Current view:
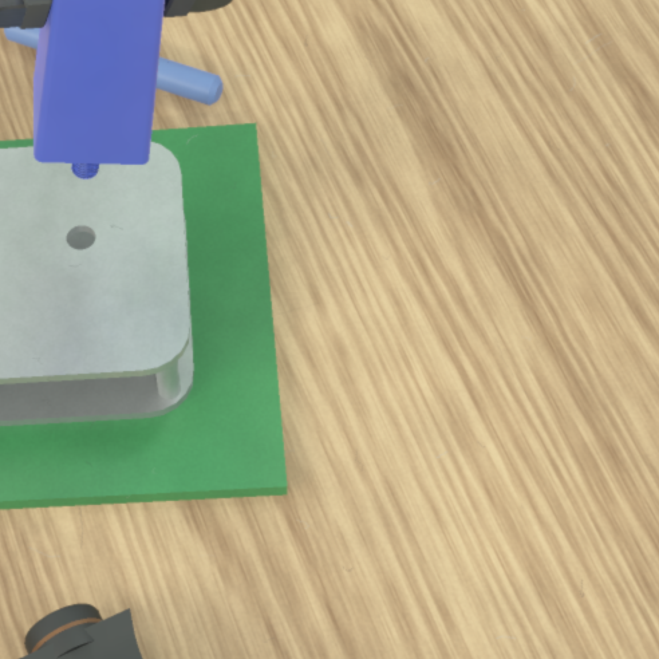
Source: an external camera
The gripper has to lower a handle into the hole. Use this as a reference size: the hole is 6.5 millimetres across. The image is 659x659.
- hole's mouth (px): (81, 237)
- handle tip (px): (85, 168)
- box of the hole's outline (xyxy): [66, 225, 95, 249]
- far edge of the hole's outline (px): (79, 225)
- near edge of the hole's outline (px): (82, 249)
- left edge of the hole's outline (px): (66, 239)
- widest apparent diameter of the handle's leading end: 27 px
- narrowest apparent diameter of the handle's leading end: 22 px
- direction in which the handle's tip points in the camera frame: [-0.04, 0.56, 0.83]
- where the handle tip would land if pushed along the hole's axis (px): (95, 236)

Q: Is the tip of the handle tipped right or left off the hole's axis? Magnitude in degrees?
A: 9° left

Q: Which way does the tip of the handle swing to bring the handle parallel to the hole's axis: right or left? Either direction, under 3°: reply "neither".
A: right

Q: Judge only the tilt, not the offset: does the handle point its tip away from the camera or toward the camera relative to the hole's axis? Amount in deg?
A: 3° away
